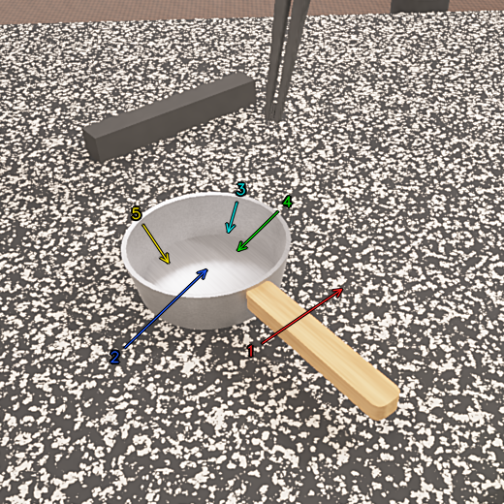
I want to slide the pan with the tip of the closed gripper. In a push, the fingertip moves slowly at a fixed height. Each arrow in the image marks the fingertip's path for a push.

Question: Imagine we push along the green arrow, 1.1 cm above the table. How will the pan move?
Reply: It slides along with almost no turn.
